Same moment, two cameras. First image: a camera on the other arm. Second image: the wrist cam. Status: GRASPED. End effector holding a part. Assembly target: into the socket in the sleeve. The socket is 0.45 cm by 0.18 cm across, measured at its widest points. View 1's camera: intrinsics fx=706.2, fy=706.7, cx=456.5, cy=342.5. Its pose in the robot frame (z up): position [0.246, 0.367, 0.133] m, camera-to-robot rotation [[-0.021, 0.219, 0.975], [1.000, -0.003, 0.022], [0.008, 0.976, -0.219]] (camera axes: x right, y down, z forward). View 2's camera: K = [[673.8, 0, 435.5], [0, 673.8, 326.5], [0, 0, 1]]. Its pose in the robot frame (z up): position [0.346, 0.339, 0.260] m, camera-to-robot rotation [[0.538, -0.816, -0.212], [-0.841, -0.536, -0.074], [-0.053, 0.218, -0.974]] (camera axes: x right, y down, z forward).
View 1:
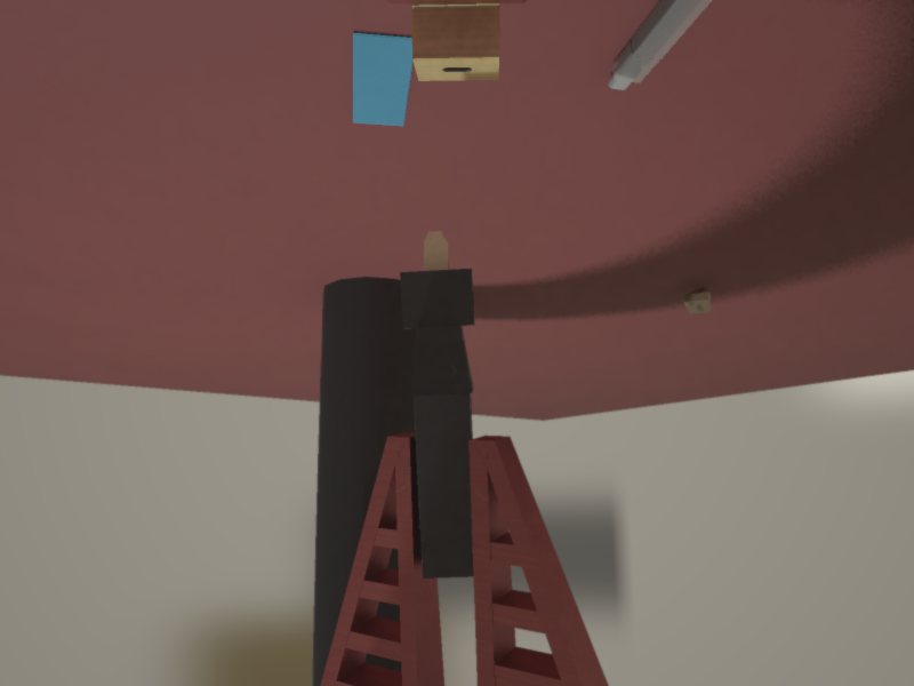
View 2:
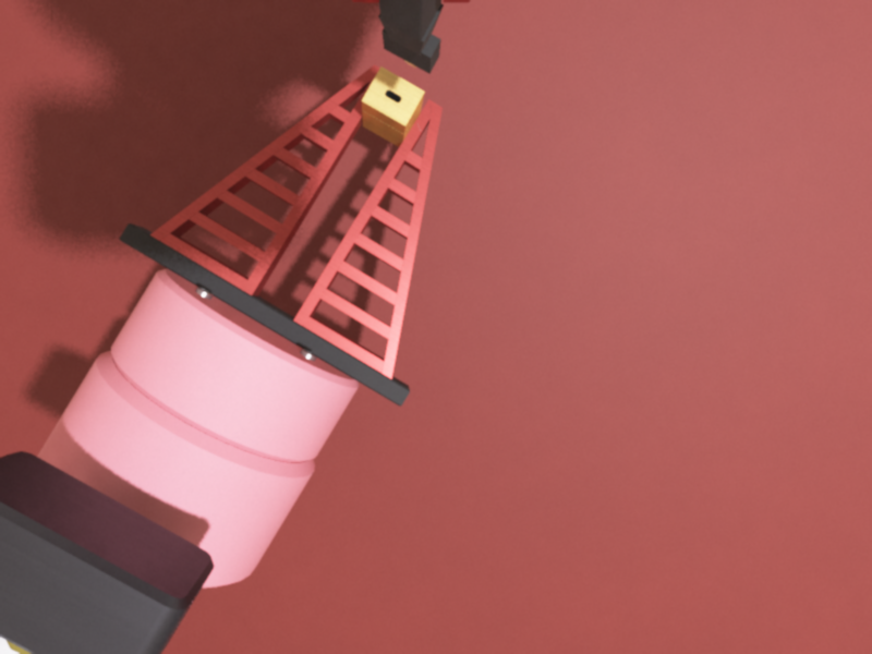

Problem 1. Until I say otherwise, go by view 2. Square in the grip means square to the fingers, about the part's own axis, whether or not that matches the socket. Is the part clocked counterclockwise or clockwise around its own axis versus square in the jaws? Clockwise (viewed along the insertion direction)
clockwise
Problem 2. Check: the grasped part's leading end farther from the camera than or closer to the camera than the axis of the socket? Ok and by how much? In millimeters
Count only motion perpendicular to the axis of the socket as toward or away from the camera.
closer, 1 mm
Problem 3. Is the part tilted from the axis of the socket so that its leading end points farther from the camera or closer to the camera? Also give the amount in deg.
farther, 1 deg
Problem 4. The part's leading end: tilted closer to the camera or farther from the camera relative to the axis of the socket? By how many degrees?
farther, 1 deg
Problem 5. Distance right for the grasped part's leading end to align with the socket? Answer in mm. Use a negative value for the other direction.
-4
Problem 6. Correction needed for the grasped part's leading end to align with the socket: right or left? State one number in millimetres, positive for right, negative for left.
-4
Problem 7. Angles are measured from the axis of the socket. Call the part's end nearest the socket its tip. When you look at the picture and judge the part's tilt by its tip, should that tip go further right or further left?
The tip should go further left.
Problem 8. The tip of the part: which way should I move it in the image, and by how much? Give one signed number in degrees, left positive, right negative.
3°
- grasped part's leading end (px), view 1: [434, 231]
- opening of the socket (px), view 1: [457, 69]
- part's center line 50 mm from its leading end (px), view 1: [449, 522]
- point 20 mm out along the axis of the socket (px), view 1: [457, 189]
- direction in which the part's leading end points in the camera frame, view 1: [-0.05, -1.00, -0.01]
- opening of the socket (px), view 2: [393, 96]
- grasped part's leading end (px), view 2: [411, 64]
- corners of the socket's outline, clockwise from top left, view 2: [387, 89], [401, 97], [398, 103], [384, 94]
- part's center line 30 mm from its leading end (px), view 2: [411, 5]
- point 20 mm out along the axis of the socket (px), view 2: [395, 68]
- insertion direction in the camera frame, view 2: [-0.09, 0.01, 1.00]
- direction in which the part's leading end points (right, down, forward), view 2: [-0.03, 0.00, 1.00]
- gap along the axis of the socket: 27 mm
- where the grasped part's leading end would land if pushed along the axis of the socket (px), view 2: [406, 102]
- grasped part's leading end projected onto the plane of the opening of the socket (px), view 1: [434, 70]
